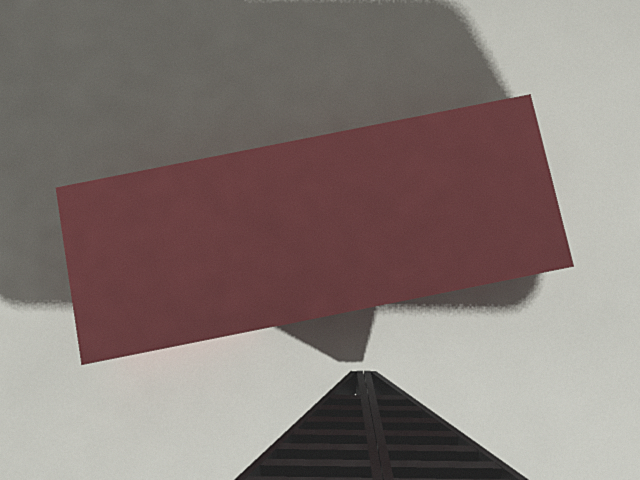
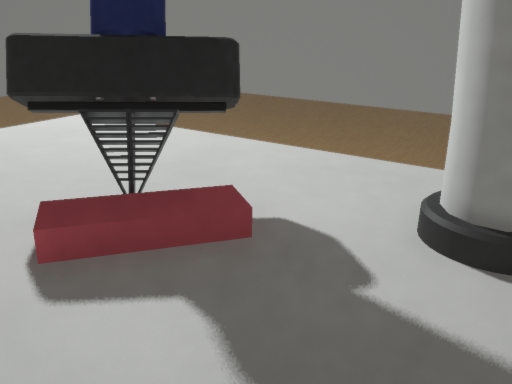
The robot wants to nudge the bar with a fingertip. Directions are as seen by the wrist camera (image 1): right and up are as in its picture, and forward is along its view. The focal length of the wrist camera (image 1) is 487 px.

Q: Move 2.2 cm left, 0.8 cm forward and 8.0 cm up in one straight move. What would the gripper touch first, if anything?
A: The bar
